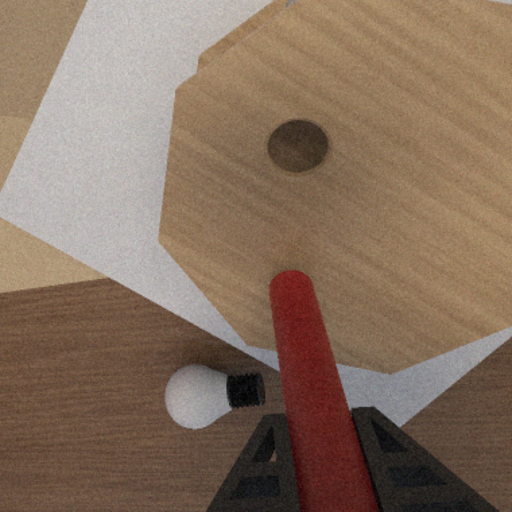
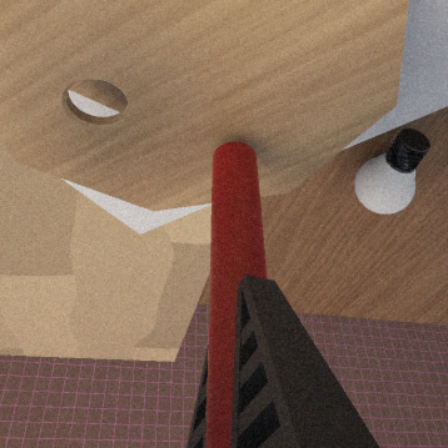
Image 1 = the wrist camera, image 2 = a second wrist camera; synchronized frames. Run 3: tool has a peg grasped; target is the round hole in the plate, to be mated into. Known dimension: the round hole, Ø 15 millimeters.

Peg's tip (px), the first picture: (290,289)
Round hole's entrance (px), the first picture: (297,150)
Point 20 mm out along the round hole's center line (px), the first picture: (299,186)
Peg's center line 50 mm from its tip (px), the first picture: (323,443)
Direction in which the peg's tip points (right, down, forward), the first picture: [0.02, -0.36, 0.93]
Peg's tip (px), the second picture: (234,158)
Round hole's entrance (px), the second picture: (96,105)
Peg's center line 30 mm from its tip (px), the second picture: (237,246)
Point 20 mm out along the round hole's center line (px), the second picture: (83,165)
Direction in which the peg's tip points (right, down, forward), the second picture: [-0.01, -0.63, 0.78]
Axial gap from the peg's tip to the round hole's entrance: 4 mm
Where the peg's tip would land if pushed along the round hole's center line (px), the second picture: (233,147)
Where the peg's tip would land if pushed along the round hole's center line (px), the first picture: (290,279)
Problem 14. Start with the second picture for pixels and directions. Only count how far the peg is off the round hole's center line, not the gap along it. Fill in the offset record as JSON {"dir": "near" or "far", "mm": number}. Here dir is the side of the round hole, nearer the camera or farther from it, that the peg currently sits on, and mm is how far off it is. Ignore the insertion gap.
{"dir": "far", "mm": 12}
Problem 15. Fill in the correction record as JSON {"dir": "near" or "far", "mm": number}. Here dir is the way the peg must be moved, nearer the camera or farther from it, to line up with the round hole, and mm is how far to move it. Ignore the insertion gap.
{"dir": "near", "mm": 12}
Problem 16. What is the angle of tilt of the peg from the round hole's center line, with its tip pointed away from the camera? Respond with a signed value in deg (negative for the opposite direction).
+7.2
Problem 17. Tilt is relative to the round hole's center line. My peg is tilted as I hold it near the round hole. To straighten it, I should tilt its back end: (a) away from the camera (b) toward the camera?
a
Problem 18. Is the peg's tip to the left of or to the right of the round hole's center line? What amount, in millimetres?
Right, 36 mm
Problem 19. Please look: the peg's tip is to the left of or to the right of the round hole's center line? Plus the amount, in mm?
Right, 36 mm
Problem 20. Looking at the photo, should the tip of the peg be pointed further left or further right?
It should be pointed further left.
